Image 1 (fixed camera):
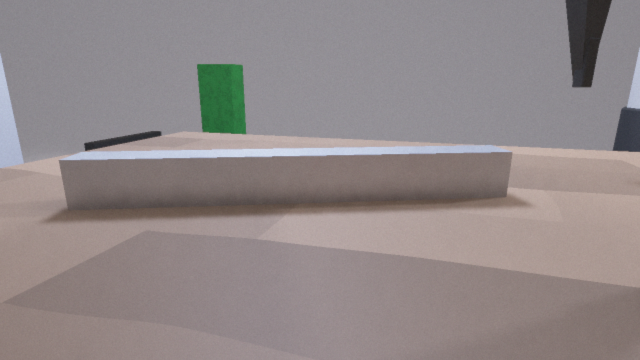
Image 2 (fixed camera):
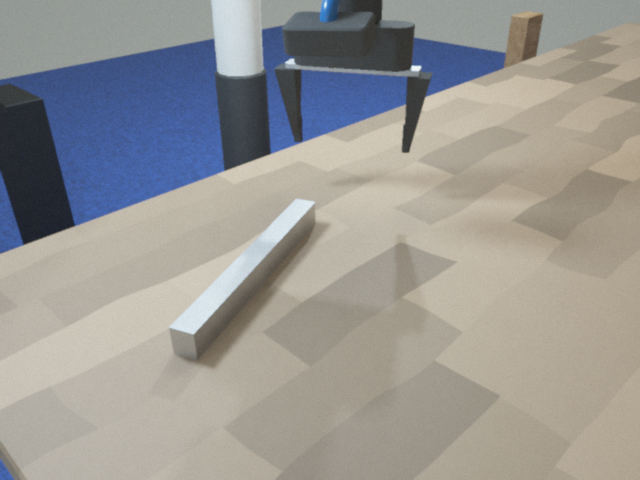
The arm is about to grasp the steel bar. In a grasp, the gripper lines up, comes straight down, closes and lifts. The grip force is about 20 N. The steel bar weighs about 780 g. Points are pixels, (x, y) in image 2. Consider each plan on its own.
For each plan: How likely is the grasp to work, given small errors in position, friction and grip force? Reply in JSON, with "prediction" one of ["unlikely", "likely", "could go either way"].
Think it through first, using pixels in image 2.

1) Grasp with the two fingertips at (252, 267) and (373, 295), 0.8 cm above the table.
Way in: a finger hits the steel bar at (242, 253).
Answer: {"prediction": "unlikely"}

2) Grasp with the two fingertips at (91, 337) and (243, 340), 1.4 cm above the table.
Way in: clear.
The fingers overlap it by 1.0 cm from their tips.
They meet a corner or a slope.
That's too steep for friction to hold.
Answer: {"prediction": "unlikely"}

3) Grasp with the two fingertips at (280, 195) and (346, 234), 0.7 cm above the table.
Way in: clear.
The fingers overlap it by 1.6 cm from their tips.
They only catch its edge, so the first finger pushes it aside.
Answer: {"prediction": "unlikely"}

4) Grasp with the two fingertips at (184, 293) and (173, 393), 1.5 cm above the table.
Way in: clear.
The fingers overlap it by 0.9 cm from their tips.
They meet a corner or a slope.
That's too steep for friction to hold.
Answer: {"prediction": "unlikely"}
